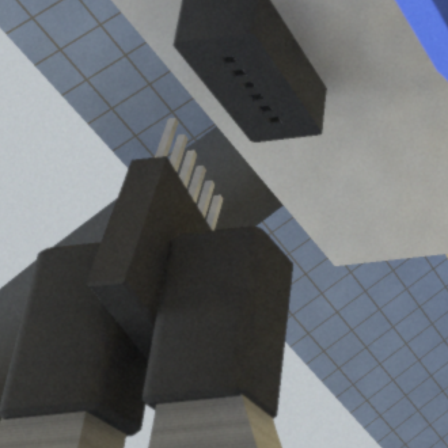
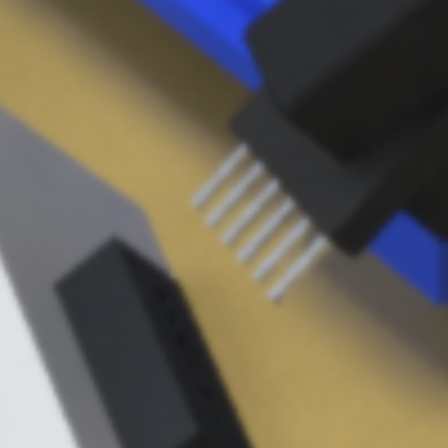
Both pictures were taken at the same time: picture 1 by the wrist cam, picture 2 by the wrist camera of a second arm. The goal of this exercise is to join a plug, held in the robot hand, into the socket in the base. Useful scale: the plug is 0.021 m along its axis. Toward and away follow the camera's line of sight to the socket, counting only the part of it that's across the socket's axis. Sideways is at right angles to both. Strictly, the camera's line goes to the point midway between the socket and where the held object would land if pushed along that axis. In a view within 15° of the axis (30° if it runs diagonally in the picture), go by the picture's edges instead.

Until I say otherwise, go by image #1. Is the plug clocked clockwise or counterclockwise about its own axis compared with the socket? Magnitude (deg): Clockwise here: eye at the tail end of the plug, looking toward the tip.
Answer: 0.8 degrees clockwise

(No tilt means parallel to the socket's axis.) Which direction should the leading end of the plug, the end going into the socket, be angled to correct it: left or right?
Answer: left

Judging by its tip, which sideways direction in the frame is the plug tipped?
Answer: Right

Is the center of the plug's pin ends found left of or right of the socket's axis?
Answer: left

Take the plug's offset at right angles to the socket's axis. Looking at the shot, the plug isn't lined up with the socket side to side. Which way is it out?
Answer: Left

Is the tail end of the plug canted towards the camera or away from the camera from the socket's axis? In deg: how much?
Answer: 10.2 degrees towards

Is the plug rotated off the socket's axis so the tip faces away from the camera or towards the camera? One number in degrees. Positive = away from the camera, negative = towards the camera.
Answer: +10.2
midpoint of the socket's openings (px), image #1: (252, 92)
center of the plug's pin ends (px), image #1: (196, 160)
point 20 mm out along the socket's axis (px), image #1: (228, 260)
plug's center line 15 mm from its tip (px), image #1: (158, 280)
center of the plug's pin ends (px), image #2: (233, 252)
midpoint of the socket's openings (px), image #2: (188, 354)
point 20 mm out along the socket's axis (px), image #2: (392, 192)
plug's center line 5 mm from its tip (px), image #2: (278, 203)
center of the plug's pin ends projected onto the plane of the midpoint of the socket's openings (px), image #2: (148, 320)
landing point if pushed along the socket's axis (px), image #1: (208, 93)

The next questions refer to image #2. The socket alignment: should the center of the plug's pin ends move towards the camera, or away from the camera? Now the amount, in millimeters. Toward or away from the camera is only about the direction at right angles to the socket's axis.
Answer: 2.9 mm away

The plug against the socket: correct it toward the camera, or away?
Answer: away
